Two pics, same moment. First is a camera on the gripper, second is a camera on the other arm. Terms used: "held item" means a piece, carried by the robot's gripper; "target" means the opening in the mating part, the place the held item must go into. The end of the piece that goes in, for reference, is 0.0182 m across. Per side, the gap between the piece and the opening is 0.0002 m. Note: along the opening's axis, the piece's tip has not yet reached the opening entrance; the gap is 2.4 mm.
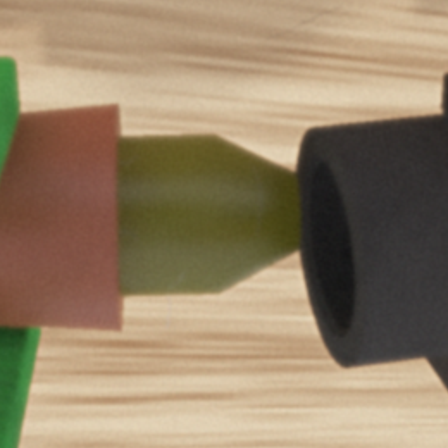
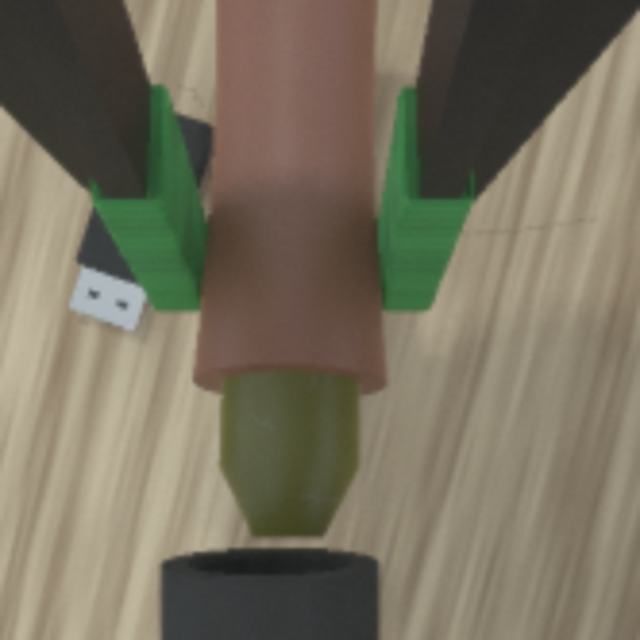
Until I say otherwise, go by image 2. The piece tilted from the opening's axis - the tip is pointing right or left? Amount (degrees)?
Left, 1 degree
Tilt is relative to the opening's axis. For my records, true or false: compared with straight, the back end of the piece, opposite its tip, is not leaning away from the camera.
False
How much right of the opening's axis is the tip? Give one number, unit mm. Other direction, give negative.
2.1
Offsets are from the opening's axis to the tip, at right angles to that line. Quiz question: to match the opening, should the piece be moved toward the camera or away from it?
Toward it
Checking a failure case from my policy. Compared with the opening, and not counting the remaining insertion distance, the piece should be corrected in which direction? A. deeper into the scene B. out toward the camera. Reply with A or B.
B
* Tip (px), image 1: (295, 211)
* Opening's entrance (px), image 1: (326, 245)
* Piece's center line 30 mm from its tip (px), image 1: (33, 217)
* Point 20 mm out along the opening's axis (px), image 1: (149, 265)
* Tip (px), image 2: (288, 537)
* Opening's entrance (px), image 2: (271, 561)
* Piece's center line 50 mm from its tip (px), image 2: (294, 172)
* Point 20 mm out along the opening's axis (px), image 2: (271, 399)
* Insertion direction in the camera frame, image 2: [0.00, 1.00, -0.04]
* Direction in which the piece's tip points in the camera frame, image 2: [-0.01, 0.98, -0.19]
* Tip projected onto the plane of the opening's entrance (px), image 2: (288, 556)
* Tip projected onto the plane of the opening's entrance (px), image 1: (315, 209)
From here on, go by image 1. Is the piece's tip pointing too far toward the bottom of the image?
Yes
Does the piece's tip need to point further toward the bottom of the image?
No
